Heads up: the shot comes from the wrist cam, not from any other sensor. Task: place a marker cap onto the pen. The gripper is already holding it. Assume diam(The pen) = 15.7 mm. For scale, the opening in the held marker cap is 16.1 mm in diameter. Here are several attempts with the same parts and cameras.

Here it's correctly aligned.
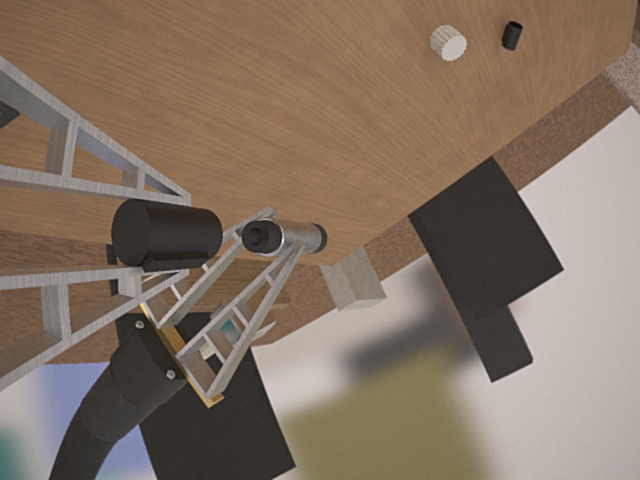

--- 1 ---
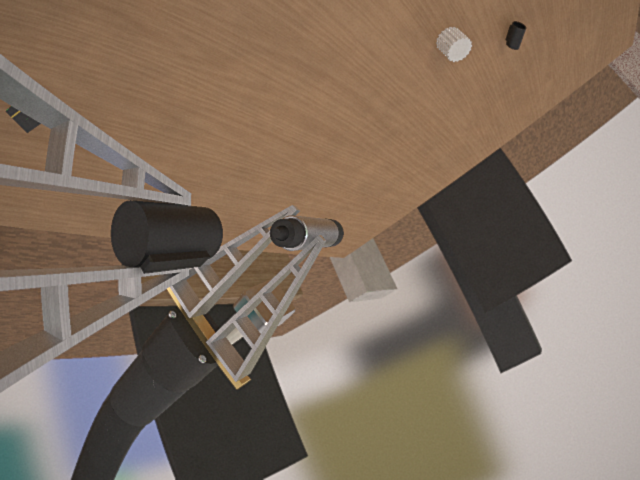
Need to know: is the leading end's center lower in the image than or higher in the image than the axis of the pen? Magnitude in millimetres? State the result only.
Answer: 0.0 mm

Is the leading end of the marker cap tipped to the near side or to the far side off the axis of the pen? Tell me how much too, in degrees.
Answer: 0°

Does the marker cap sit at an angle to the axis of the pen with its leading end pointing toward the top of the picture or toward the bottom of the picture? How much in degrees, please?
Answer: 0°
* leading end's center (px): (203, 233)
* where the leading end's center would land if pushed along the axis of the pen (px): (275, 233)
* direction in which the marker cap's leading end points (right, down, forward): [0.36, 0.00, 0.93]

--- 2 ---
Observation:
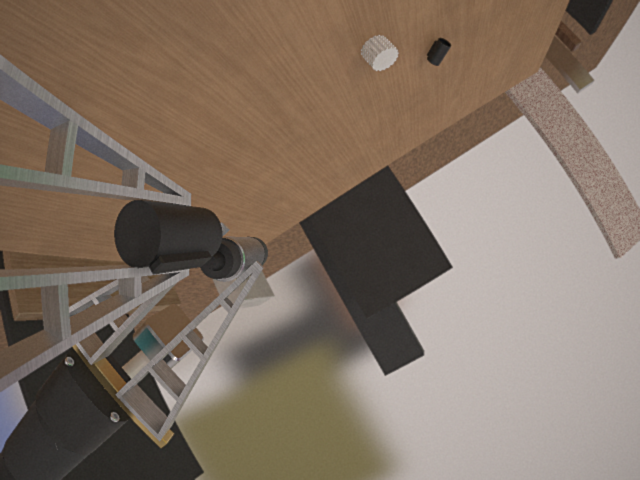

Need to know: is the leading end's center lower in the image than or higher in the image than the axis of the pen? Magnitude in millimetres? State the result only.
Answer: 10.2 mm higher

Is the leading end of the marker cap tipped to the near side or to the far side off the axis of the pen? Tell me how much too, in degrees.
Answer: 14° to the near side
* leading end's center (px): (200, 233)
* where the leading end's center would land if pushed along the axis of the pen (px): (205, 234)
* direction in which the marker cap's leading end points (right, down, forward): [0.23, 0.00, 0.97]

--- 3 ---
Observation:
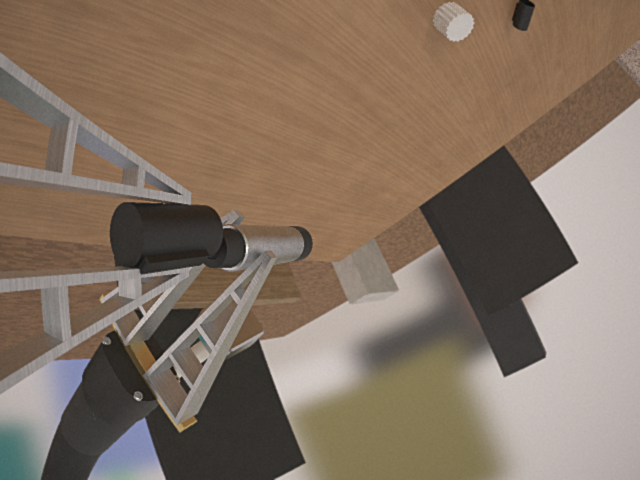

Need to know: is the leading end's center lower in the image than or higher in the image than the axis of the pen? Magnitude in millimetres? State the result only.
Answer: 6.3 mm higher

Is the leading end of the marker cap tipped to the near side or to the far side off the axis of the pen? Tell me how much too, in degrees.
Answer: 3° to the near side

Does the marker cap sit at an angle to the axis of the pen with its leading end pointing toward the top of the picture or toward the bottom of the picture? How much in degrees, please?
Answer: 2° up
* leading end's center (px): (204, 231)
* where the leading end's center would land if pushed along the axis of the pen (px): (205, 231)
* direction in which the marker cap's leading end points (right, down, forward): [0.42, -0.03, 0.91]

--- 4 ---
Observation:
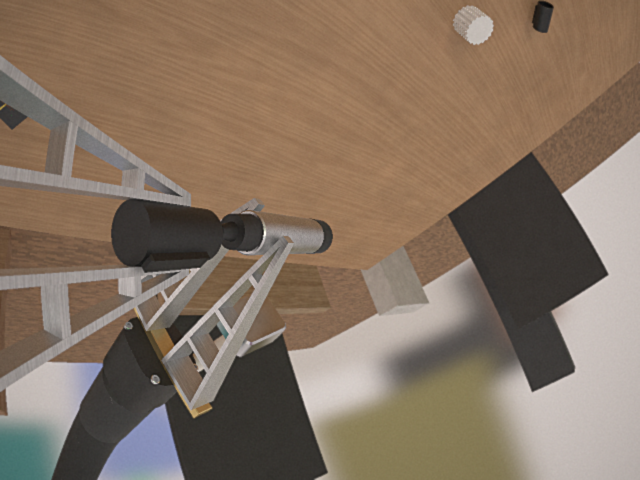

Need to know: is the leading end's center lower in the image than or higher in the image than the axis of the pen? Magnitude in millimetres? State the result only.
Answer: 1.8 mm lower

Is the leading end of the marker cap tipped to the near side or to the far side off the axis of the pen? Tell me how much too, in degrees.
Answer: 8° to the far side

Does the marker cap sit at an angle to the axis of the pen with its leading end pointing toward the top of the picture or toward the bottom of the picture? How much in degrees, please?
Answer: 0°
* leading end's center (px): (202, 235)
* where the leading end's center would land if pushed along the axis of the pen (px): (221, 235)
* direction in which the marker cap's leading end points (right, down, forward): [0.34, 0.02, 0.94]

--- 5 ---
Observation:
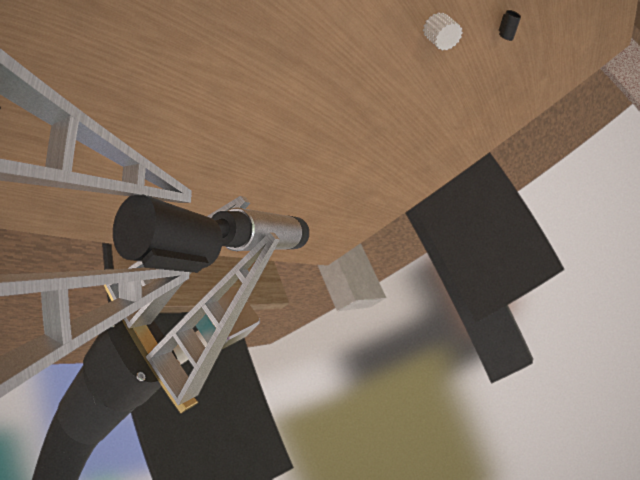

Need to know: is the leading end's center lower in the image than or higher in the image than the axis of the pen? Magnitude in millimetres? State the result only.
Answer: 5.4 mm lower

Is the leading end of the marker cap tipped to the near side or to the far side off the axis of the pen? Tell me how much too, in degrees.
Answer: 3° to the far side

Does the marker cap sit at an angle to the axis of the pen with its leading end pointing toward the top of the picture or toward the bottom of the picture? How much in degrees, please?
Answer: 7° down
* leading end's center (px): (201, 242)
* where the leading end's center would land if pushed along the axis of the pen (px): (221, 242)
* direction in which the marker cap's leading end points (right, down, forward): [0.29, 0.15, 0.94]

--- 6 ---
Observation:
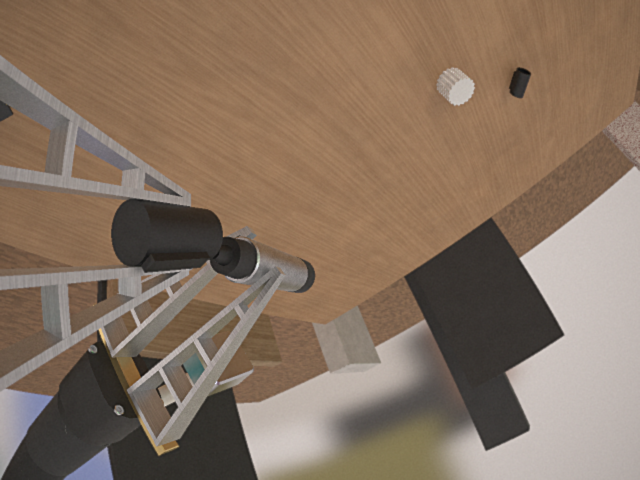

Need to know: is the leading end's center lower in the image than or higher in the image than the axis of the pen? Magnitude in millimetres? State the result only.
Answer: 4.5 mm higher

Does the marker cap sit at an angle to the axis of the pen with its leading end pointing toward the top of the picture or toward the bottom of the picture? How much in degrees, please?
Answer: 11° up
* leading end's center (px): (202, 235)
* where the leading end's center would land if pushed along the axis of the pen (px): (210, 237)
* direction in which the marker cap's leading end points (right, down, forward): [0.34, 0.02, 0.94]

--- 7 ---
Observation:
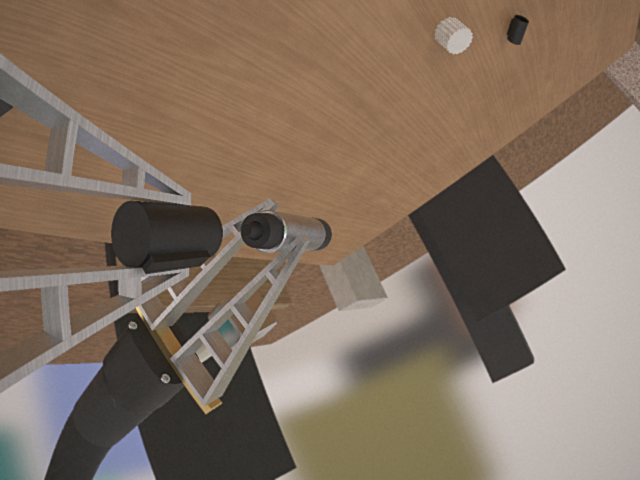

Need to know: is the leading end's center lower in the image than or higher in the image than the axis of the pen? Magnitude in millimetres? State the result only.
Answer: 1.8 mm lower

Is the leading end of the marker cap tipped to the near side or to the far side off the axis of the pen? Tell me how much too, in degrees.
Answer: 0°

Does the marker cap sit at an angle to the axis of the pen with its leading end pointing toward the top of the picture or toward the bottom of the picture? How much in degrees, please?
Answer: 2° up
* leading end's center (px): (202, 232)
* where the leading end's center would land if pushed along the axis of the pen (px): (233, 234)
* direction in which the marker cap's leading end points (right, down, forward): [0.34, -0.01, 0.94]
